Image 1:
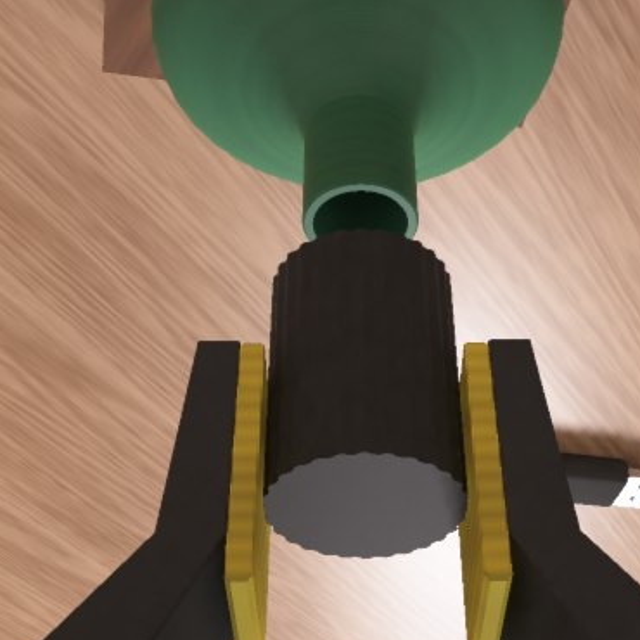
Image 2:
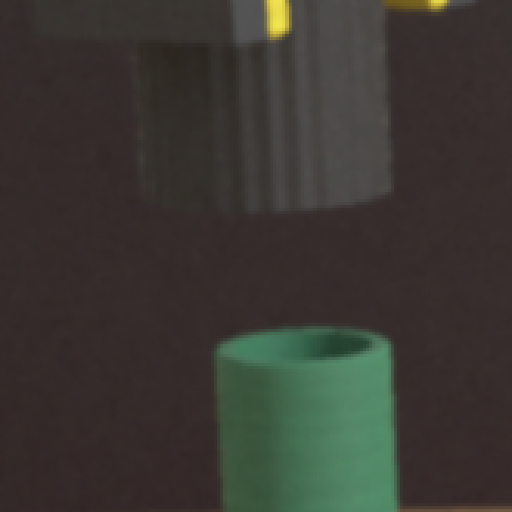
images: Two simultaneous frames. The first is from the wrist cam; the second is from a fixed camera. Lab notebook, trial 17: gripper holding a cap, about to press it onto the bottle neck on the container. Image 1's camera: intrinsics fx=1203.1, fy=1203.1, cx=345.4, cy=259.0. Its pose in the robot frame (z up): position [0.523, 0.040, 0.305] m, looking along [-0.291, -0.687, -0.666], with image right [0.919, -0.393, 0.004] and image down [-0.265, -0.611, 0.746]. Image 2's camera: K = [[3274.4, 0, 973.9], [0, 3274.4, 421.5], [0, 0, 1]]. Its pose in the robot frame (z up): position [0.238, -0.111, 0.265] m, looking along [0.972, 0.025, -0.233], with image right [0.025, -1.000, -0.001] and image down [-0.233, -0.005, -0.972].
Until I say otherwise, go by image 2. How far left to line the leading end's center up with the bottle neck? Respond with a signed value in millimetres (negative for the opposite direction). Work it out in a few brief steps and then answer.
Leading end at [266, 191], bottle neck at [303, 346]
Gap along the axis ≈ 12.0 mm
Pushed straight on, it lands at [274, 343]
Its miss has a component of 28.0 px left
Scale that way ≈ 13.07 px/mm
Offset = 28.0 / 13.07 = 2.1 mm
So: -2.1
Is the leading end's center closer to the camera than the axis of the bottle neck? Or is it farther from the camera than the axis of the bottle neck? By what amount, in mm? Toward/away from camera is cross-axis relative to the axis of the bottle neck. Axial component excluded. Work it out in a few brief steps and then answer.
Image 2: leading end at [266, 191], bottle neck at [303, 346]
Image 1: leading end at [361, 289], bottle neck at [360, 224]
Let g be the gap along the axis, d the offset away from image 2's camera, and s the offset to the right in image 2
s ≈ -2.1 mm
In image 2 it looks 12.1 mm out along the axis: 0.98 g + 0.21 d = 12.1
In image 1 it looks 0.0 mm across the axis (right is positive): 0.81 d + 0.58 s = 0.0
Solving: g = 12.0 mm, d = 1.5 mm
So: farther, 1.5 mm
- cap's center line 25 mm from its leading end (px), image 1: [365, 497]
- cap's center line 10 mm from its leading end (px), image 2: [260, 63]
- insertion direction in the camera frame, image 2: [0.00, 0.97, 0.23]
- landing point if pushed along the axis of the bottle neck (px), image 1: [360, 208]
